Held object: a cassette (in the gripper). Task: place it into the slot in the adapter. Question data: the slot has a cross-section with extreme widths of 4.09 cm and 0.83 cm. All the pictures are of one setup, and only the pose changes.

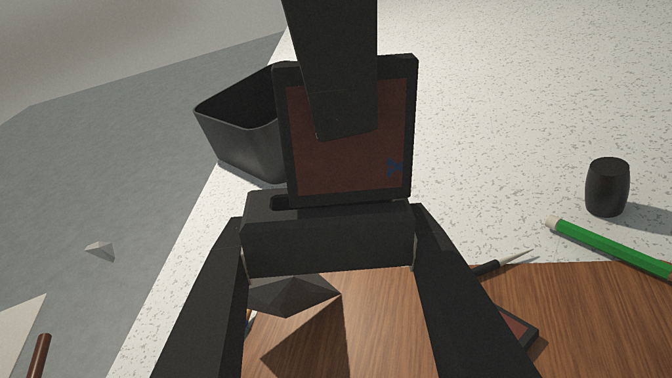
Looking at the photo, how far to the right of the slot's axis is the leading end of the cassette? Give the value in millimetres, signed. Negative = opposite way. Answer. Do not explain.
6

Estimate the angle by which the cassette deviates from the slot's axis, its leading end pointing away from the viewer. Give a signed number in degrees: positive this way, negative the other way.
0

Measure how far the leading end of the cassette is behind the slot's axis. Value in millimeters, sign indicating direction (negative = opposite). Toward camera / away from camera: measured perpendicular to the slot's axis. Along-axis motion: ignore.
-4
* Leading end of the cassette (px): (349, 198)
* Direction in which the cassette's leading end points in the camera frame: [0.05, 0.83, 0.55]

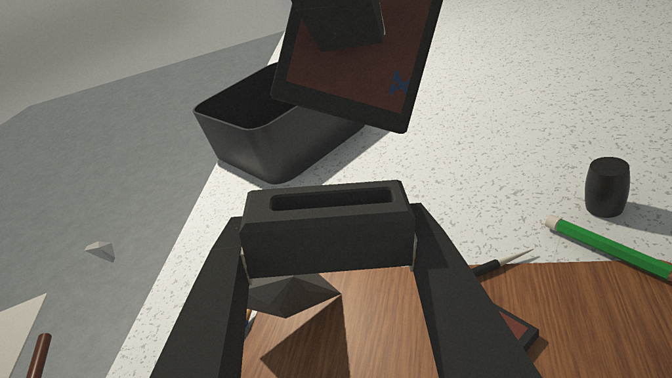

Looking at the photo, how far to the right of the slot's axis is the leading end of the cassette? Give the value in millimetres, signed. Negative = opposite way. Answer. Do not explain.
3

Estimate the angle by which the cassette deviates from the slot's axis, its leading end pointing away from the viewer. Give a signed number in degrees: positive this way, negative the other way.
-28

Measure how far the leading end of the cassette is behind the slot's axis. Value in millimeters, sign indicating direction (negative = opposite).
-6
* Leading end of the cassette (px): (338, 116)
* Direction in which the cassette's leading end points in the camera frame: [-0.25, 0.96, 0.09]

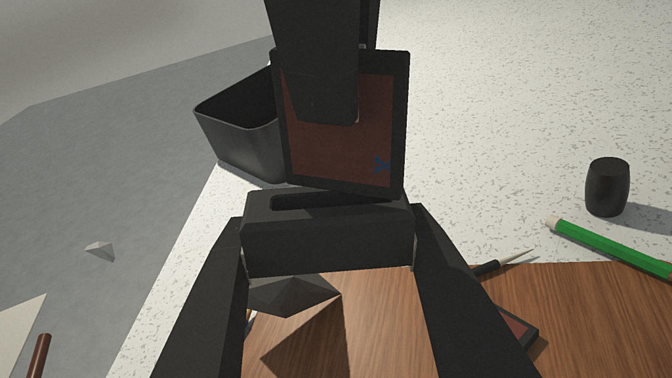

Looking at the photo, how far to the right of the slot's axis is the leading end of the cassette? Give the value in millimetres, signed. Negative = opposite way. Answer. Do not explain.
4

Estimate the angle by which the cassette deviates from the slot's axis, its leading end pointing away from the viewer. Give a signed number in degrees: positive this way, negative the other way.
0

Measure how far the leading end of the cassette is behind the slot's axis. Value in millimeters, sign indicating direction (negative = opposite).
0
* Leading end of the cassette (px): (343, 188)
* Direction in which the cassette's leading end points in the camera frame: [0.04, 0.83, 0.55]

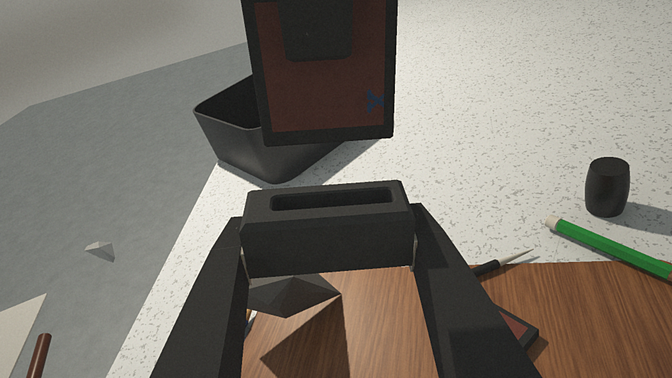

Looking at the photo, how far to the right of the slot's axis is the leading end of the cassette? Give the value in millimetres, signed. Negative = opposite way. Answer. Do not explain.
0

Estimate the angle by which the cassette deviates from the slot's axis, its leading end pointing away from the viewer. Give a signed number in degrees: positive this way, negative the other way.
0

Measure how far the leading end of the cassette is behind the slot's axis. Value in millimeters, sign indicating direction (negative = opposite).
0
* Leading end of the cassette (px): (328, 138)
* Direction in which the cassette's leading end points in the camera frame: [0.04, 0.83, 0.55]

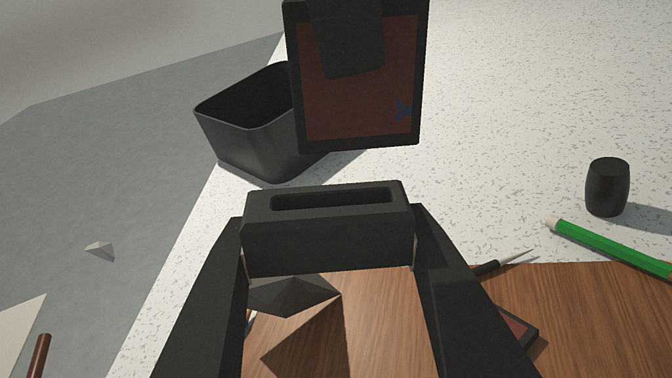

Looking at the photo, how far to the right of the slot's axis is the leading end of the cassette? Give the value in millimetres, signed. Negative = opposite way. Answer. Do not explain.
9

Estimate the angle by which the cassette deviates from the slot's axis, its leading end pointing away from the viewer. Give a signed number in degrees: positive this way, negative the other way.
1

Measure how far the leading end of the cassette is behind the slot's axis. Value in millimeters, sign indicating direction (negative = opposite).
6
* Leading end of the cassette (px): (358, 146)
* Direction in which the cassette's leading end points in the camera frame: [0.04, 0.83, 0.56]

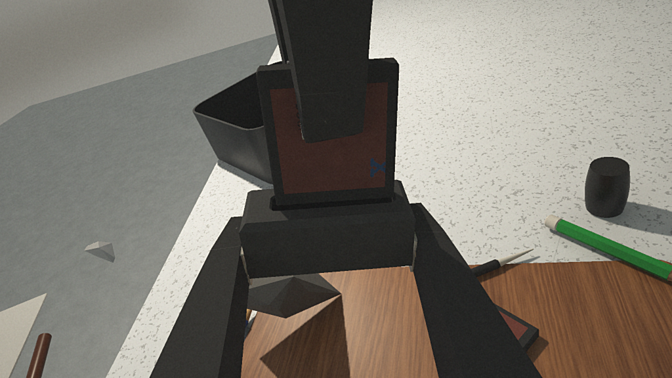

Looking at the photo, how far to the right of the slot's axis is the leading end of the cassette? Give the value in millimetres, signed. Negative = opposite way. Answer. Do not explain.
1

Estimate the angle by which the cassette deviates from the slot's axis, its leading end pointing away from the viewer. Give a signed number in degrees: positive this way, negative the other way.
0

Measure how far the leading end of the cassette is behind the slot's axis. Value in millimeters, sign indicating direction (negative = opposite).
0
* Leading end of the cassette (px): (334, 197)
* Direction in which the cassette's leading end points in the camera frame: [0.04, 0.83, 0.56]

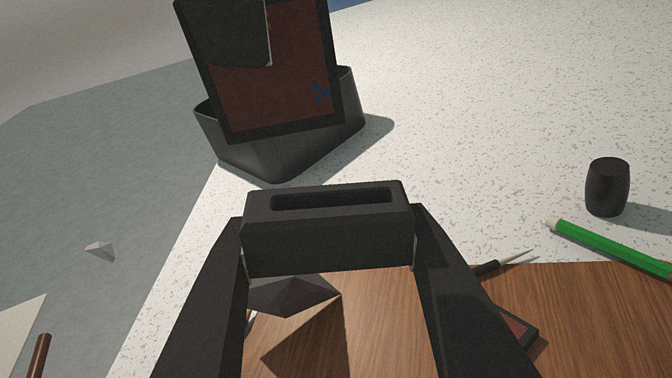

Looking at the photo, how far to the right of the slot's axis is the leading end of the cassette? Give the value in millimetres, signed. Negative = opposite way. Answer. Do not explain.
-13

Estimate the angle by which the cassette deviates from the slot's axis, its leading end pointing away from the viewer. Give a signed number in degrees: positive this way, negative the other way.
7

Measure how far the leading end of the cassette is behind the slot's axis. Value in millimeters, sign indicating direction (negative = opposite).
11
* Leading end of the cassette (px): (286, 130)
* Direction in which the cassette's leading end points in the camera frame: [0.14, 0.74, 0.65]

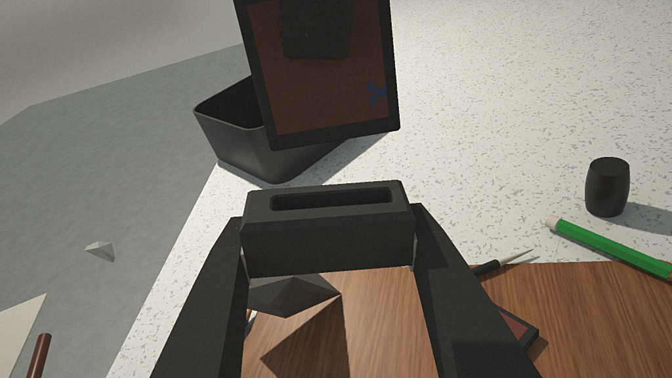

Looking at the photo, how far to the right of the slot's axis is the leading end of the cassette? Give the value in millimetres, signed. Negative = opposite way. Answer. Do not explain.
2

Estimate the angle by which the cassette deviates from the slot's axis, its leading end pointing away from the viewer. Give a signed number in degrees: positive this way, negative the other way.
-6

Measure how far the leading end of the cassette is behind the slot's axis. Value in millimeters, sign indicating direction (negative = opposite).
-2
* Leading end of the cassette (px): (335, 138)
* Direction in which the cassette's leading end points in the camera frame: [0.15, 0.87, 0.46]
